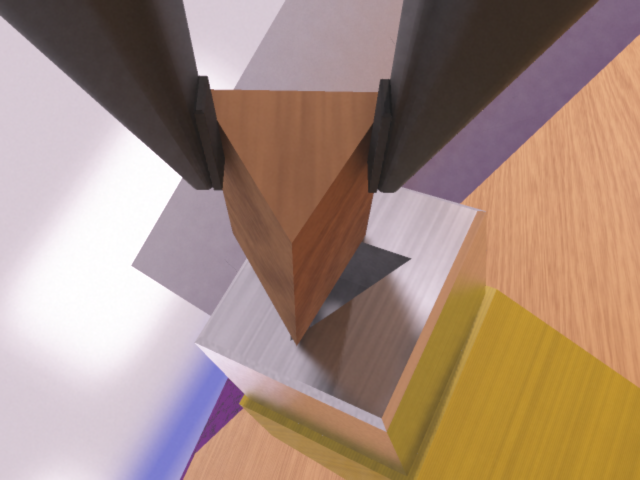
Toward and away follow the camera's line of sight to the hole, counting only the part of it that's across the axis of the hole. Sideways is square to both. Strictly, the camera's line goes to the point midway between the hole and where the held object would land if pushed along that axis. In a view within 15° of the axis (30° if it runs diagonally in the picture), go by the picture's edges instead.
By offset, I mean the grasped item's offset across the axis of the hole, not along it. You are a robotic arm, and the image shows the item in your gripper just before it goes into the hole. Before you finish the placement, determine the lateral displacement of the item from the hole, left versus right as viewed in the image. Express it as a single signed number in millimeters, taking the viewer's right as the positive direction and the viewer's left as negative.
-6.2 mm
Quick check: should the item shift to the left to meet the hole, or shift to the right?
It should shift to the right.
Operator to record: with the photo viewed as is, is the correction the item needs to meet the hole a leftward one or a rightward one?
Rightward
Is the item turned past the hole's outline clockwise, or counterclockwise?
counterclockwise
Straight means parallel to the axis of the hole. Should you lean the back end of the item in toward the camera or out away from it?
away
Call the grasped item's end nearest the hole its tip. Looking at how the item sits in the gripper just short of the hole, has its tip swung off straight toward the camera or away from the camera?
Its tip has swung 11° away from the camera.
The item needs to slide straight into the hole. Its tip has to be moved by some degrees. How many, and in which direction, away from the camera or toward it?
11 degrees, toward the camera.
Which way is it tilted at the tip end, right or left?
left
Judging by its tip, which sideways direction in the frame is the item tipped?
Left
